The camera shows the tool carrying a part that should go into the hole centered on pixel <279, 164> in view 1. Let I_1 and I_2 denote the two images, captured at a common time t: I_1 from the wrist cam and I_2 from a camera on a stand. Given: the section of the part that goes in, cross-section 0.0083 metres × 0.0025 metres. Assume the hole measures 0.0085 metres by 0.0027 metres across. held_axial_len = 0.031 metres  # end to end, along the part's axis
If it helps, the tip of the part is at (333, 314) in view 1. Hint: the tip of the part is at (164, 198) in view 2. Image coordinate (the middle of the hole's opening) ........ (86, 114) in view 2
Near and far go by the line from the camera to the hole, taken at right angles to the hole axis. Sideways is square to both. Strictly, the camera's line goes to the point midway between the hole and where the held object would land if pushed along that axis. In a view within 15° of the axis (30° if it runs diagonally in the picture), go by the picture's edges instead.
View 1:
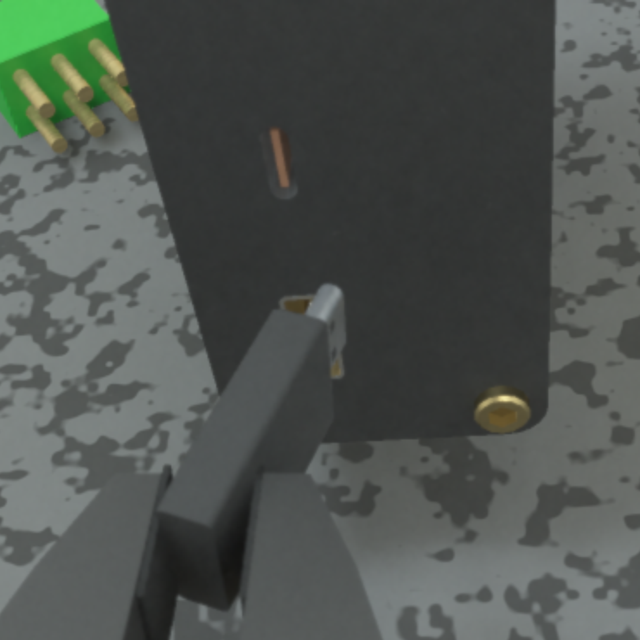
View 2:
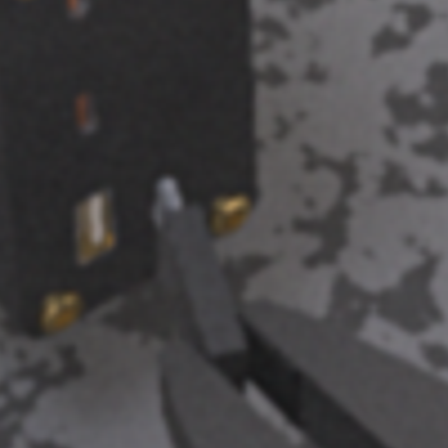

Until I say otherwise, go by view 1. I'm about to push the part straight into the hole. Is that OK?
No. Tilt the part's tail end 19.5° right and 2.7° toward the camera, pivoting on its tip. Twist it 4.5° counterclockwise, as seen from its tail end. Move the part 6 mm left and 9 mm toward the camera. Then push it straight in.
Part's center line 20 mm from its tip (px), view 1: (249, 464)
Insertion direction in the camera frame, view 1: [0.02, -0.78, 0.63]
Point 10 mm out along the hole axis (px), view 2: (129, 163)
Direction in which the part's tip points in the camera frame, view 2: [-0.31, -0.68, 0.66]
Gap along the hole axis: 11 mm
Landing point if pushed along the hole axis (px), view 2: (118, 146)
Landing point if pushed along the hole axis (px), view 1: (337, 241)
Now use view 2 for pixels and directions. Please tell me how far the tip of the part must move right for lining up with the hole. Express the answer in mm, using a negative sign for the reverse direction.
0
